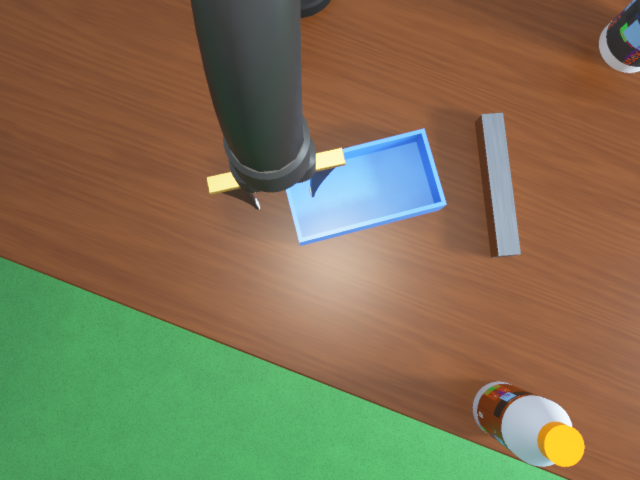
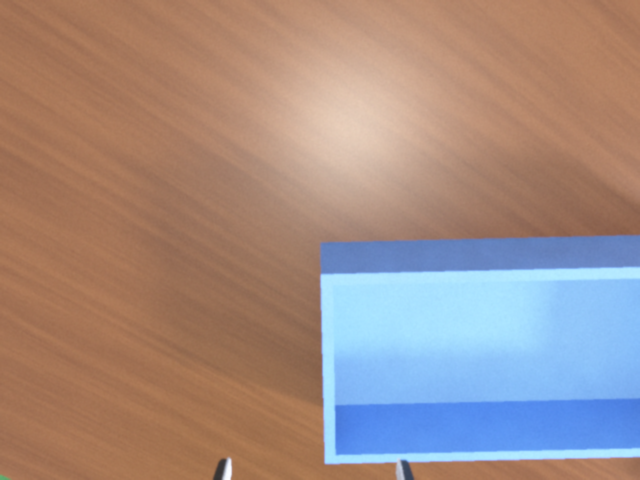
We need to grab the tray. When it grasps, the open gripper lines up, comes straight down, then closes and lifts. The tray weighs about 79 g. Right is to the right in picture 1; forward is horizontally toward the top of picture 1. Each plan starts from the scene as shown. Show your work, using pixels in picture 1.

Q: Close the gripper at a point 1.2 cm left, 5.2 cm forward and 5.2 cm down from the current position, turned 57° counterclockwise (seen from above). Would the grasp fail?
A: Open fingertips: [268, 182] and [284, 140]
Their height above the table: 1.6 cm
Way in: clear.
Between the pads: nothing. They close 0.4 cm to the side of it.
Answer: Yes.

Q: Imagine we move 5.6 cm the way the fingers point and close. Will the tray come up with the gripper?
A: Open fingertips: [265, 216] and [310, 206]
Their height above the table: 1.2 cm
Way in: clear.
The fingers overlap it by 2.0 cm from their tips.
Width at the pads: 0.3 cm
Once gripped, the pads press on it head-on.
Weight: about 79 g
Center of mass: [360, 189], 7.4 cm horizontally from the middle of where it's gripped
The pads can hold that.
Answer: Yes.

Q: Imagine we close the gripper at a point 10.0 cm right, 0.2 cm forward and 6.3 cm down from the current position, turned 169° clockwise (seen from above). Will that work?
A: Open fingertips: [363, 219] and [405, 201]
Their height above the table: 0.5 cm
Way in: clear.
Between the pads: nothing. They close 0.2 cm short of it.
Answer: No

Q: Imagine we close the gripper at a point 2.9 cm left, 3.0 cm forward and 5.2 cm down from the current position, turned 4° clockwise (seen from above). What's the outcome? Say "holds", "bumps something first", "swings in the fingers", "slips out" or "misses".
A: Open fingertips: [237, 184] and [283, 178]
Their height above the table: 1.6 cm
Way in: a finger hits the tray at [282, 171].
Answer: bumps something first

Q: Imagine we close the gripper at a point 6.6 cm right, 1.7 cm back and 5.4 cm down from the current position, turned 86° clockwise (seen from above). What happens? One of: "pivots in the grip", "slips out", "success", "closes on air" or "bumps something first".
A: Open fingertips: [345, 205] and [359, 249]
Their height above the table: 1.4 cm
Way in: clear.
The fingers overlap it by 1.8 cm from their tips.
Width at the pads: 0.3 cm
Once gripped, the pads press on it head-on.
Weight: about 79 g
Center of mass: [360, 189], 4.2 cm horizontally from the middle of where it's gripped
The pads can hold that.
Answer: success

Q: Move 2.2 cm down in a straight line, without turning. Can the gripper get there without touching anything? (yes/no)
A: Path of the gripper's tip: [285, 200] to [286, 205]
Height above the table: 6.8 cm to 4.6 cm
Nothing is in the way.
Answer: yes
